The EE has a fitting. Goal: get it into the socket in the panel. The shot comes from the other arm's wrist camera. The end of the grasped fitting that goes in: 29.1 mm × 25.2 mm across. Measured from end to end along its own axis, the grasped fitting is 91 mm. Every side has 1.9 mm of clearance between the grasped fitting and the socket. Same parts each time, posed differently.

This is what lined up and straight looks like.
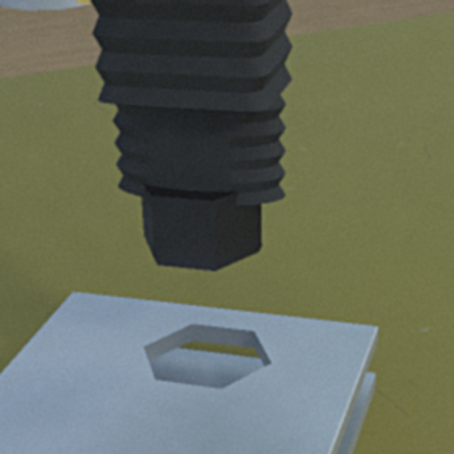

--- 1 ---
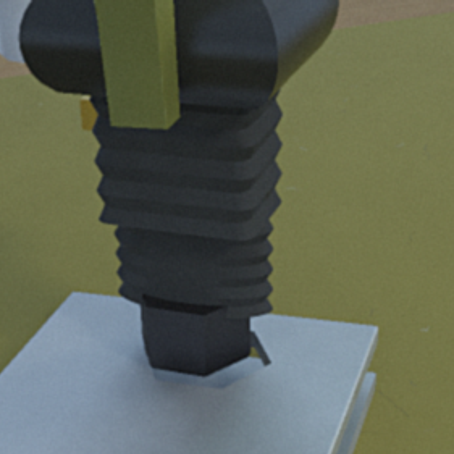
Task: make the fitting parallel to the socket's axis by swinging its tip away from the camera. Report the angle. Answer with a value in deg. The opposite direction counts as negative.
0
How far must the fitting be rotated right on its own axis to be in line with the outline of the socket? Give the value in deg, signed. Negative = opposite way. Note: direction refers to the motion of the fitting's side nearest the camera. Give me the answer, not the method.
3
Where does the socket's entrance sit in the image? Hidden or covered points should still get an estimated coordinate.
[206, 354]

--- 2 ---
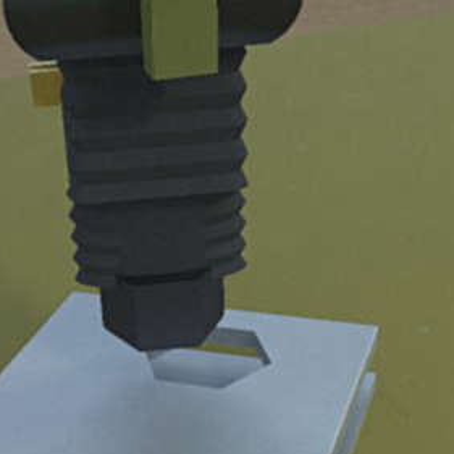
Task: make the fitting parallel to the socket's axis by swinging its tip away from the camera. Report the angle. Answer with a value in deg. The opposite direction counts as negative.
0
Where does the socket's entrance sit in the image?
[206, 354]
